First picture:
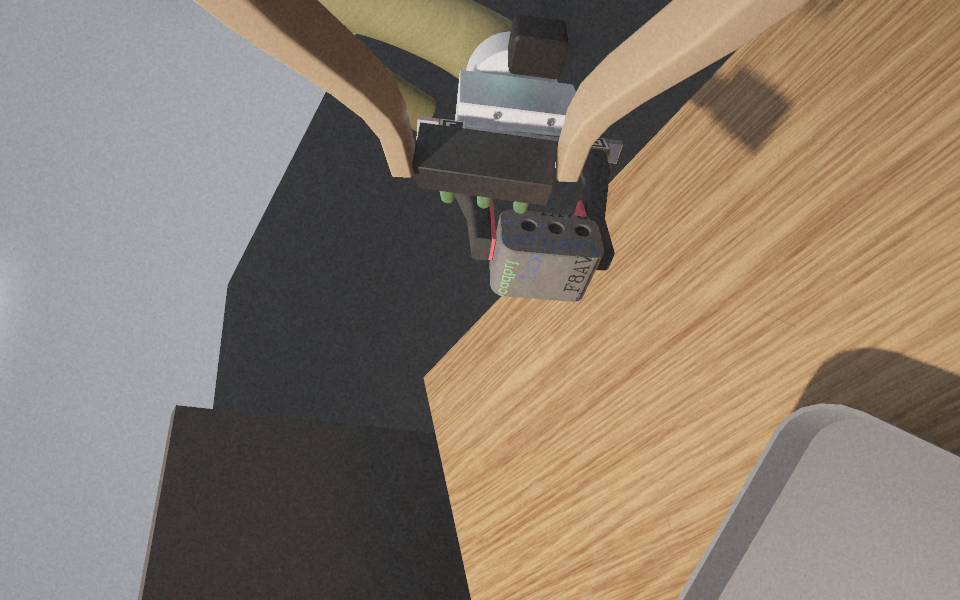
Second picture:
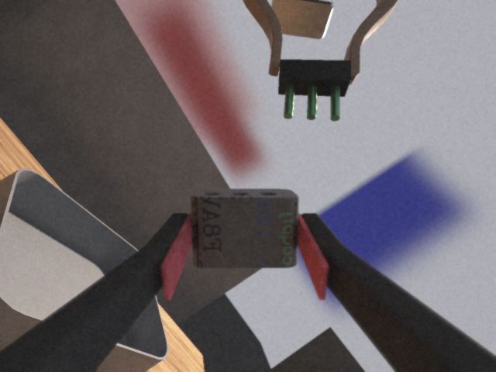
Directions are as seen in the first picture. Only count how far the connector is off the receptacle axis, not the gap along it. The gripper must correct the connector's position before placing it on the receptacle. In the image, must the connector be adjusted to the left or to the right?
To the right

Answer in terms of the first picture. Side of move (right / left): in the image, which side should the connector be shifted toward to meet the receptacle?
Right

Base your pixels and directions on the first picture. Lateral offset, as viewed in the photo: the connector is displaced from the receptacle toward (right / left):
Left

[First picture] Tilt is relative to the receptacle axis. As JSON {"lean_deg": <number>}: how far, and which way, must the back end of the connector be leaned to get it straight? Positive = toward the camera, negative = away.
{"lean_deg": -29}

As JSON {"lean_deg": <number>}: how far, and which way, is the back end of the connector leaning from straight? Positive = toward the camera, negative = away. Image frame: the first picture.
{"lean_deg": 29}

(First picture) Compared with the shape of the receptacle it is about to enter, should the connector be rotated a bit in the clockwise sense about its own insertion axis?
No

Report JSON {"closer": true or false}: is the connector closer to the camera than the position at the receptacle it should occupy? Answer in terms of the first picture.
{"closer": true}

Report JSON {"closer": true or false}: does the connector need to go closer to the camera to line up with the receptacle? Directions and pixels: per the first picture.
{"closer": false}

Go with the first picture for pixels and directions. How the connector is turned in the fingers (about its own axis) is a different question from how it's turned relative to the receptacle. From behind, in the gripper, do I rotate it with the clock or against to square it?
against
